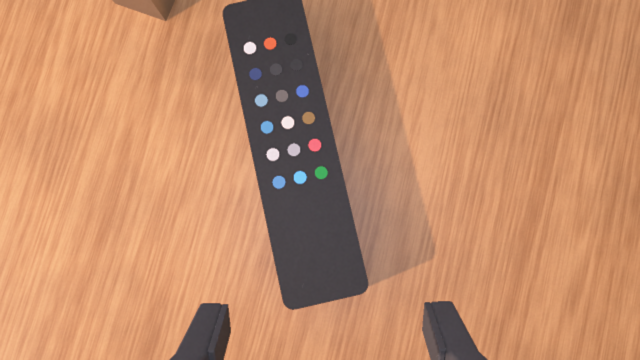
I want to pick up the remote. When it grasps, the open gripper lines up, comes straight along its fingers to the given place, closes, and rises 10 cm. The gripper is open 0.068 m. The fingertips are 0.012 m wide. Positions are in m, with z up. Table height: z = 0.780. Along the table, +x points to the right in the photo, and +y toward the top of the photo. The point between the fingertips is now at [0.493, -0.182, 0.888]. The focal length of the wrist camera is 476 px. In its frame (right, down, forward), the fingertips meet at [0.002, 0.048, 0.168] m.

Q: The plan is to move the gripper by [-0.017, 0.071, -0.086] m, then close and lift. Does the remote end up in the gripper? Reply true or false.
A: false

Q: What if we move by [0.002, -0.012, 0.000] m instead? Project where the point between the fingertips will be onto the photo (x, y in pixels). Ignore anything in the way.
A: [332, 352]

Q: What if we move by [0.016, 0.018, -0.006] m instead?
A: [368, 264]
